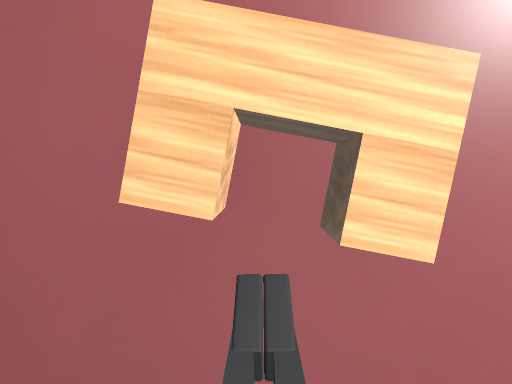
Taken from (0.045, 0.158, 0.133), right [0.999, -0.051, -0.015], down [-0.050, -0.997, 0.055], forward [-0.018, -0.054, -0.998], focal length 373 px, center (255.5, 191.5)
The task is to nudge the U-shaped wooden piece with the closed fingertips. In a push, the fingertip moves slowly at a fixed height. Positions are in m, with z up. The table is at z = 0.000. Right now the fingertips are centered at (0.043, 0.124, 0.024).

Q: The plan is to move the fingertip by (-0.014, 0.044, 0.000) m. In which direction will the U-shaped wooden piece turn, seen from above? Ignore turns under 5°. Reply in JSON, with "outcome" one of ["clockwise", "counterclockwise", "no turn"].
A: {"outcome": "clockwise"}
